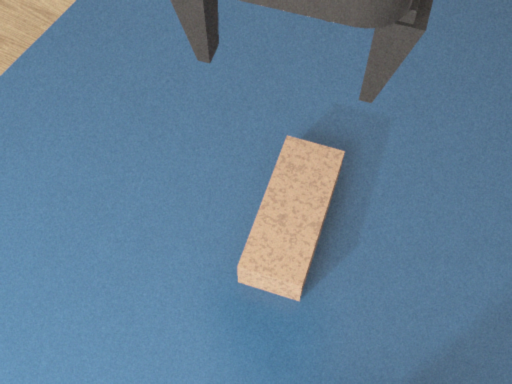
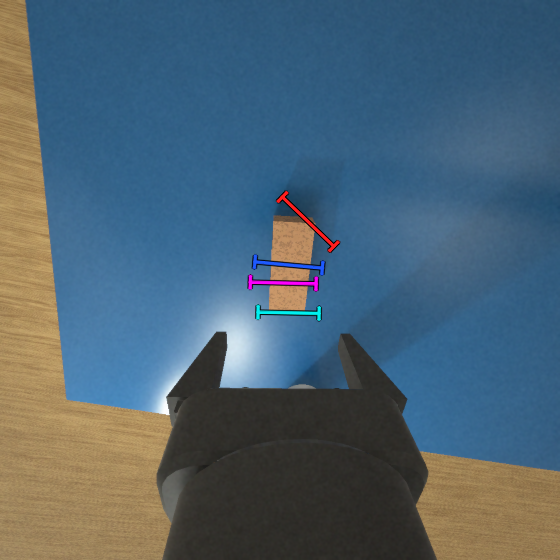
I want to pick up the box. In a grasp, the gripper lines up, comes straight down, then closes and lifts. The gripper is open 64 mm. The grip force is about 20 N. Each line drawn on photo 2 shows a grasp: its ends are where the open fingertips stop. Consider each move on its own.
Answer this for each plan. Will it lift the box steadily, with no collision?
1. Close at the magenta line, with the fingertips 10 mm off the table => Yes.
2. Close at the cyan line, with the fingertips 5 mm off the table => No.
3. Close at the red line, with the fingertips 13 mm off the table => No.
